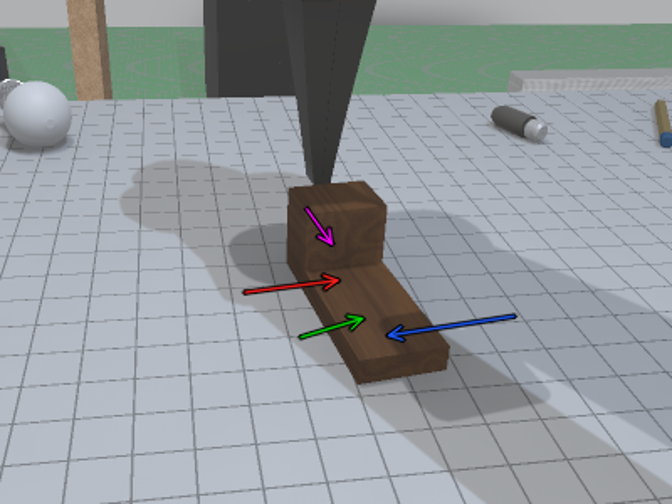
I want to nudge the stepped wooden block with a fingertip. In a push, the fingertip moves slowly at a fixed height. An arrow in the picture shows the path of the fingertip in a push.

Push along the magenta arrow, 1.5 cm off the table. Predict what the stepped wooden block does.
It slides along with almost no turn.
